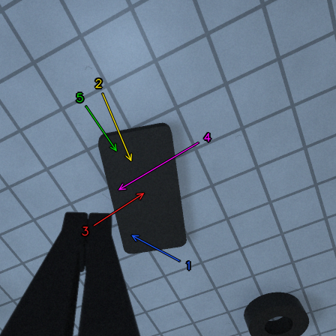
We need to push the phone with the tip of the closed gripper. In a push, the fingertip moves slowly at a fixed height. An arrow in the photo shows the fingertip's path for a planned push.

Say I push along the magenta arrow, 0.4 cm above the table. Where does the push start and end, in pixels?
From (198, 142) to (119, 189)

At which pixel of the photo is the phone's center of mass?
(145, 194)

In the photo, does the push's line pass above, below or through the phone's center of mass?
Above it

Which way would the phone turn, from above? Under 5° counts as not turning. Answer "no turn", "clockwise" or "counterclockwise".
counterclockwise
